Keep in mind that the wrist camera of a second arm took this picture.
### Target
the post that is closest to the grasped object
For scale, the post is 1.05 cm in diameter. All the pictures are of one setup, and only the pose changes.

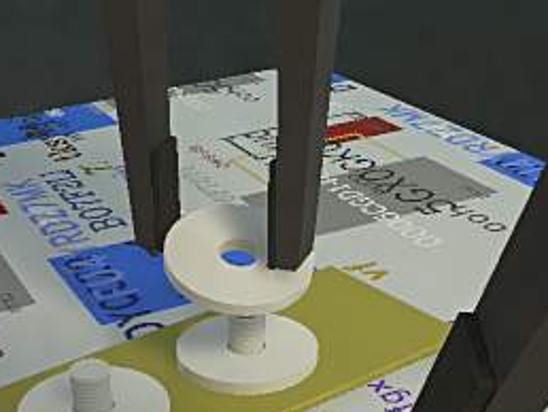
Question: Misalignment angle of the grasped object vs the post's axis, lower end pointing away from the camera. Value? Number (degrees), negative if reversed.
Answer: 16
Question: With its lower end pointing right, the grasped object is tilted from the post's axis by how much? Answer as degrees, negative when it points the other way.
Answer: -7
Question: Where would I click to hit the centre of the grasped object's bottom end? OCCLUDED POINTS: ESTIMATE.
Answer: (237, 263)

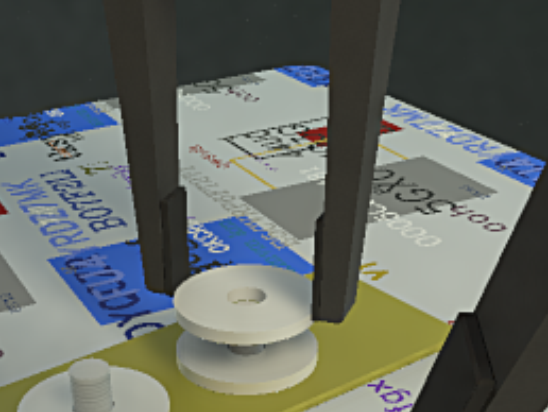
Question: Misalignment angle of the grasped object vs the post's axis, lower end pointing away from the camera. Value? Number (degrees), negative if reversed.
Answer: 0
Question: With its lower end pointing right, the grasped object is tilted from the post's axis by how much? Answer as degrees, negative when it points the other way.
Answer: 0
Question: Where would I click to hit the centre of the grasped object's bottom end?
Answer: (246, 309)
